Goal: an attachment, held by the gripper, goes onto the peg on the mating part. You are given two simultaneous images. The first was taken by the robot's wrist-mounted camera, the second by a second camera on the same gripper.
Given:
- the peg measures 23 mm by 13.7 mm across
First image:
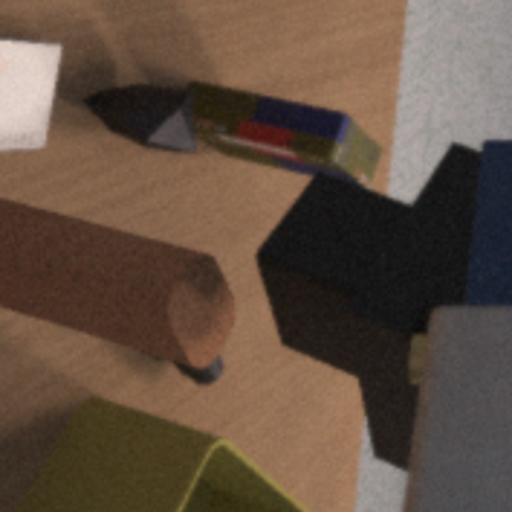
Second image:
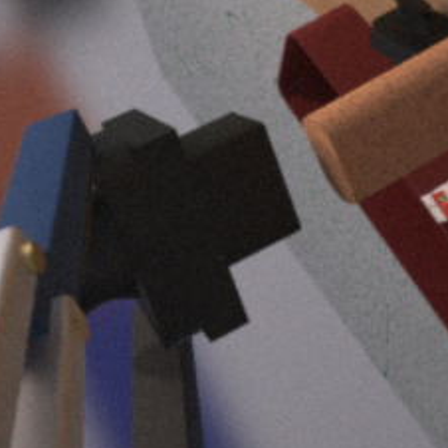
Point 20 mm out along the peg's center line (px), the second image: (255, 202)
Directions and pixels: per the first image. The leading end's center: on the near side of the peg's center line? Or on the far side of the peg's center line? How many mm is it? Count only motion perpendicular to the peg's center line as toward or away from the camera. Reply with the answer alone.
7 mm to the far side
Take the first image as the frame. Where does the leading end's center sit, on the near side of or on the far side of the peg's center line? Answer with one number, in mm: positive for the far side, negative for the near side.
7
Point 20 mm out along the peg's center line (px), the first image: (306, 341)
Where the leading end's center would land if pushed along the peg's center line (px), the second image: (301, 148)
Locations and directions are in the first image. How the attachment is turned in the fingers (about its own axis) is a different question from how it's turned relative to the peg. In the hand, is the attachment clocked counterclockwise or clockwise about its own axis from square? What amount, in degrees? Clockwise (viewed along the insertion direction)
16° counterclockwise
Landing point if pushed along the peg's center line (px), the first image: (247, 245)
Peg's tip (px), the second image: (328, 161)
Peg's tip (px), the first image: (204, 311)
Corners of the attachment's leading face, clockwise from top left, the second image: (230, 110), (264, 122), (303, 231), (266, 208)
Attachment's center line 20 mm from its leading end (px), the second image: (197, 201)
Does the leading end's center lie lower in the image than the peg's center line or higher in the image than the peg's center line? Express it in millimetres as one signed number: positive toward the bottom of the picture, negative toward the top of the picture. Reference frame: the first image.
-13
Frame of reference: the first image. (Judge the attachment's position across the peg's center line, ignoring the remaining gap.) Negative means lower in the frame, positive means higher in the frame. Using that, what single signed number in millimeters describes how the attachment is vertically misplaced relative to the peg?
+13 mm
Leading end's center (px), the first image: (300, 259)
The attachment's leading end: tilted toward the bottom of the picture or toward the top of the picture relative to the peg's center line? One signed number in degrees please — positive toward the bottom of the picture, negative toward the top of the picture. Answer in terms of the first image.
-6
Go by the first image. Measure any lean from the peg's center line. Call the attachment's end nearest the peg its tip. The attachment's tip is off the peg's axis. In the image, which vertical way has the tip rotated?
Up
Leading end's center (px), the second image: (265, 168)
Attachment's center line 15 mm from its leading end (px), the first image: (373, 289)
